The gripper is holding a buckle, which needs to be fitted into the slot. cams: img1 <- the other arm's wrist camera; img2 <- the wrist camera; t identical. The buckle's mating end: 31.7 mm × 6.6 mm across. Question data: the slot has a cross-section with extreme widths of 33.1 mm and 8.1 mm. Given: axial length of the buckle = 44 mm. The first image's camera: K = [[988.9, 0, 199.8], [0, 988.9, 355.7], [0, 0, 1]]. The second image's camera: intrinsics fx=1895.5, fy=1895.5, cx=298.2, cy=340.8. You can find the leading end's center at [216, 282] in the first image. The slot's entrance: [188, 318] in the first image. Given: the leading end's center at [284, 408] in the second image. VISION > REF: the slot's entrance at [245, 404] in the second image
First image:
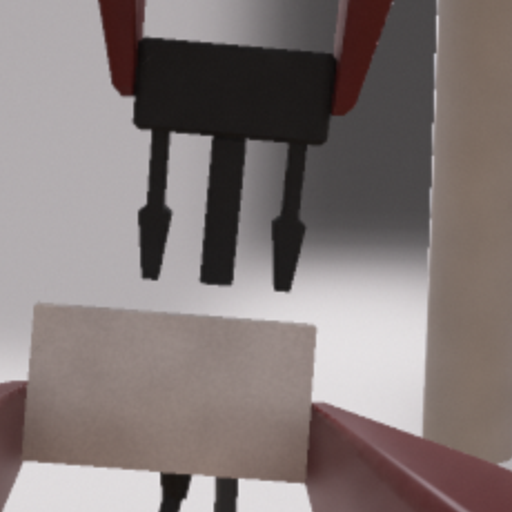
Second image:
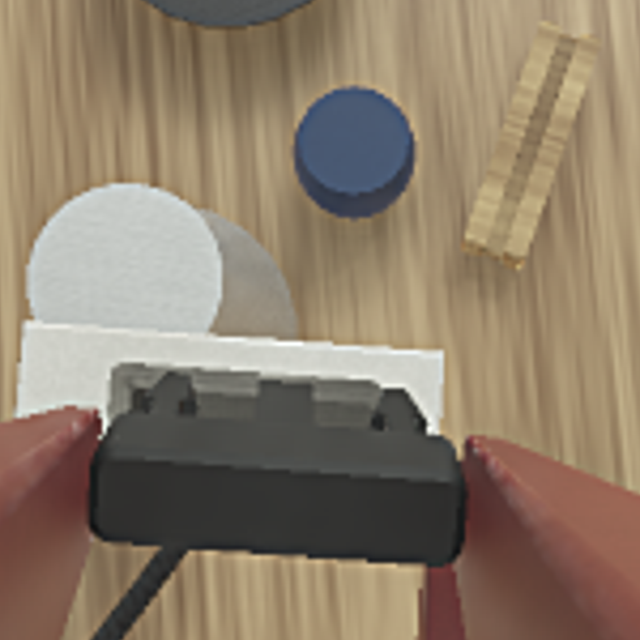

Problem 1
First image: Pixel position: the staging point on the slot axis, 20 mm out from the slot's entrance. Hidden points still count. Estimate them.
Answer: [196, 215]
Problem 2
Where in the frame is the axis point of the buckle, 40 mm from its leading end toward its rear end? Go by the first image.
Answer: [236, 66]
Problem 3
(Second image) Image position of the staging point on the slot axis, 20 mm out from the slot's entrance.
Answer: [240, 386]
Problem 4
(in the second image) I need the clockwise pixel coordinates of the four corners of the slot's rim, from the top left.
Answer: [111, 361], [385, 381], [380, 448], [105, 428]
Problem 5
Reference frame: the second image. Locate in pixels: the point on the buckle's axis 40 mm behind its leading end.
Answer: [277, 498]
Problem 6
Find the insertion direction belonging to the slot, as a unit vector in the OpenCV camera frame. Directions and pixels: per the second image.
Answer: [0.00, 0.13, 0.99]
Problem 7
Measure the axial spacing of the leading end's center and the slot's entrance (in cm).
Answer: 0.74 cm
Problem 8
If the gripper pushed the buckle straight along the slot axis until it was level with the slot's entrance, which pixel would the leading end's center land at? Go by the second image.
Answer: [284, 414]
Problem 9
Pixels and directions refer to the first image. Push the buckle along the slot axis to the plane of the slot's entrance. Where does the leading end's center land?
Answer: [213, 320]
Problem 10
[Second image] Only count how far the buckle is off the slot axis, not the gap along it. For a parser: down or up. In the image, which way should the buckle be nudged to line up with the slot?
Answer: up
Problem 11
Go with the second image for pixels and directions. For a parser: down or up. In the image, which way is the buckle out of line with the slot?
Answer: down
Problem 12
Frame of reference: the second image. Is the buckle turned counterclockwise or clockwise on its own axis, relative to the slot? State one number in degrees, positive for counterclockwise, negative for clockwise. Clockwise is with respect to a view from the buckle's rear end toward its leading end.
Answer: 0
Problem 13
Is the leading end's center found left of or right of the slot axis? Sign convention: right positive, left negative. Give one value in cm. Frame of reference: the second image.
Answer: +0.47
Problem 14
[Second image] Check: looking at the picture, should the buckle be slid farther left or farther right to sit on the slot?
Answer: Farther left
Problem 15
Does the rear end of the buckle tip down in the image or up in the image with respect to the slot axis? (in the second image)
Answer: Down
